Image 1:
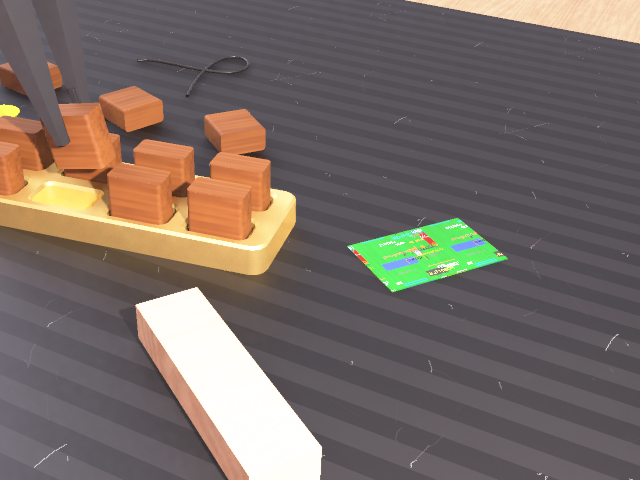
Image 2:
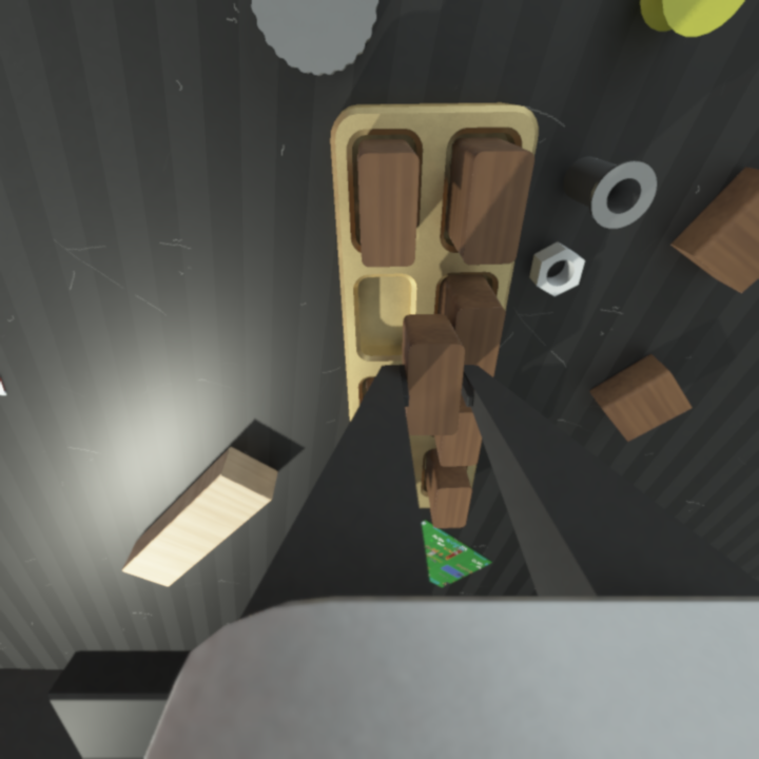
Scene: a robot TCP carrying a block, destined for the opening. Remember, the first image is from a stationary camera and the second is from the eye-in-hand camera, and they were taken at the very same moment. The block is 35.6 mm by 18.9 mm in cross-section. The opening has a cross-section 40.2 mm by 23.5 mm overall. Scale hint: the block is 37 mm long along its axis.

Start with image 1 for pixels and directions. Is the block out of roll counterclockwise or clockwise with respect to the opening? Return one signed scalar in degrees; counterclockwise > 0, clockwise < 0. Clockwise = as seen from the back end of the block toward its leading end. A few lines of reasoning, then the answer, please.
Across its leading end, its midline runs from [63, 162] to [110, 161]
Matched to the opening, that would run from [62, 162] to [110, 161]
So it's rolled about 1° clockwise
So: -1

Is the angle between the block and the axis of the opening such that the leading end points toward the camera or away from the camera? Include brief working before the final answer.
If it were straight, the block would be seen about 63° from end-on
It's seen about 68° from end-on
Its back end leans 68 - 63 = 5° away from the camera, so its leading end points toward the camera
So: Toward

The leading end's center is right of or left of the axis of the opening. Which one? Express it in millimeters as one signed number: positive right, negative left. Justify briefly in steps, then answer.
Leading end at [86, 162], opening at [66, 195]
Gap along the axis ≈ 17.4 mm
Pushed straight in, it lands at [89, 185]
Its miss has a component of 24.0 px right
Scale that way ≈ 1.6 px/mm
Offset = 24.0 / 1.6 = 15.0 mm
So: 15.0

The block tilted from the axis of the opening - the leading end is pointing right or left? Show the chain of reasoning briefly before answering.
Leading end at [86, 162]
30 mm back along its center line: [72, 119]
If it were straight, that would be at [81, 119]
The difference has a component of 9.3 px left
At about 1.66 px/mm, that's 9.3 / 1.66 = 5.6 mm
Its back end leans asin(5.6 / 30) = 11° that way, so its leading end points right
So: Right

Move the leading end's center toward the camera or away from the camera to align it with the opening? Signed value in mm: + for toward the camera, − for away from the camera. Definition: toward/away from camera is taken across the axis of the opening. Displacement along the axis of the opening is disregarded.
9.4

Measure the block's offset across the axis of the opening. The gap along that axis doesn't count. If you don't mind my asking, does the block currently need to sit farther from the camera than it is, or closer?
closer
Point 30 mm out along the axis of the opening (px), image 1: [60, 153]
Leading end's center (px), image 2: [424, 354]
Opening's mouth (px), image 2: [385, 320]
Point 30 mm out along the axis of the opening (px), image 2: [388, 356]
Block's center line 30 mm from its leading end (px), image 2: [432, 384]
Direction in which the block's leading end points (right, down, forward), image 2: [0.00, -0.42, 0.91]
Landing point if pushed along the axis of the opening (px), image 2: [419, 334]

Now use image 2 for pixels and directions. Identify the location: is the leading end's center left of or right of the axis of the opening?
Right

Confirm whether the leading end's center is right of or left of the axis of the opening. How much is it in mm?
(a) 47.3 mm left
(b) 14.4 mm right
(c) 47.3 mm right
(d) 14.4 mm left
b
